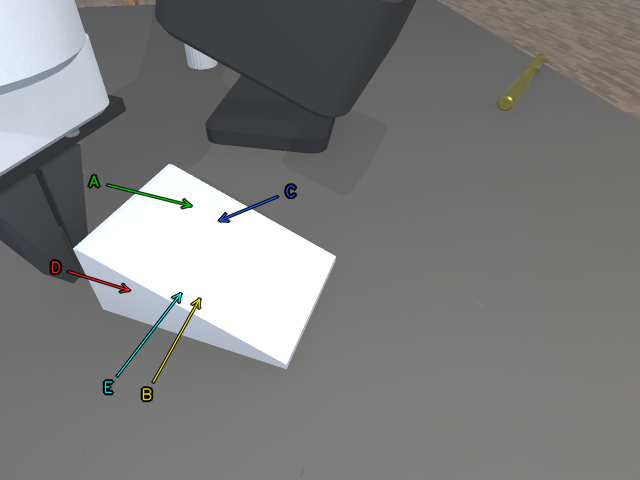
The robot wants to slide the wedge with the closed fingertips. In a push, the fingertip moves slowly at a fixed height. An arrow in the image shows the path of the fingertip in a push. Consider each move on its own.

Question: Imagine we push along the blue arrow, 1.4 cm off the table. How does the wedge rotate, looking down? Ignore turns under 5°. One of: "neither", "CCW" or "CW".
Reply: CCW

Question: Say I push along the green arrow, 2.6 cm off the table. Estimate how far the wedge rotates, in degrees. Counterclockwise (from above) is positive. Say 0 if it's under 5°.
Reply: -12
